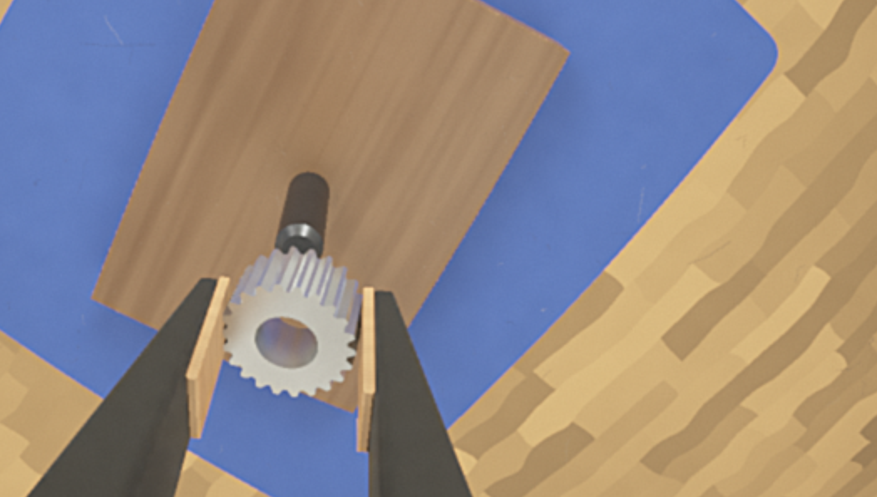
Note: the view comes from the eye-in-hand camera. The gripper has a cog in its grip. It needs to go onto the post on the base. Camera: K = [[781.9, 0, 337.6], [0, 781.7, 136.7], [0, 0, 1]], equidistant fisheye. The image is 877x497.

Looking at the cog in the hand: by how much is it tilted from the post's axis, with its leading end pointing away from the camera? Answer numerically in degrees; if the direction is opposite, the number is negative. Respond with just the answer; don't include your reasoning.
-5

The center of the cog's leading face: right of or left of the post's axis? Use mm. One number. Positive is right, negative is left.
3

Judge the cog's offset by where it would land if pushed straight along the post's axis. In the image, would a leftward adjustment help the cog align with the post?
Yes

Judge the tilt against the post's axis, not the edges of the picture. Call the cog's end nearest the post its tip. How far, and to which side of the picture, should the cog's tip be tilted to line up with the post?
7° to the left

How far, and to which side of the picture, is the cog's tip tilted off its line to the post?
7° to the right

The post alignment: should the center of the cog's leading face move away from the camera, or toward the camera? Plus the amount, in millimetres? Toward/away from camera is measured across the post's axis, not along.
toward, 2 mm
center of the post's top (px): [298, 250]
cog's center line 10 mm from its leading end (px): [291, 328]
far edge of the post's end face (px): [296, 264]
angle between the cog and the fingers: 8 degrees
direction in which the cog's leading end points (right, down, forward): [0.16, -0.37, 0.92]
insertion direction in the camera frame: [0.03, -0.31, 0.95]
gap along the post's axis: 23 mm
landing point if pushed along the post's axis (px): [307, 258]
